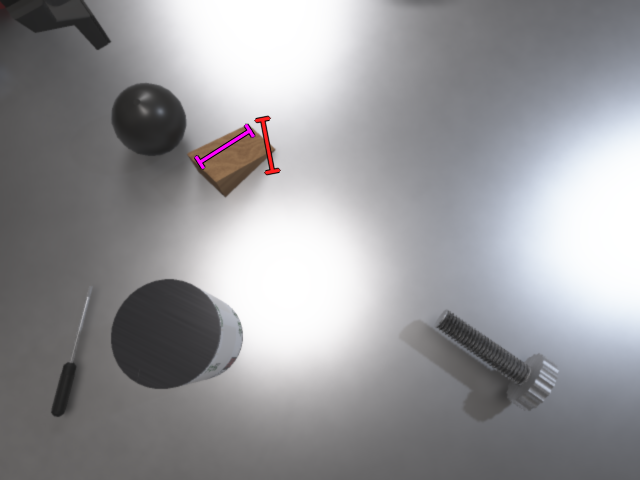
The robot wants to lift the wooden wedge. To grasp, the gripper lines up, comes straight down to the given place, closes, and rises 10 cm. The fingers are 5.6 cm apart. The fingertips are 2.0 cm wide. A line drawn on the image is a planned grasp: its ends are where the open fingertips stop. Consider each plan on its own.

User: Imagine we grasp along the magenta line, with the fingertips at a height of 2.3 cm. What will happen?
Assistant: A finger hits the wooden wedge on the way in.

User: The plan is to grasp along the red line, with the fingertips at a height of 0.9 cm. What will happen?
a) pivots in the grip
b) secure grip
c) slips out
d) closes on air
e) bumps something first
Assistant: c
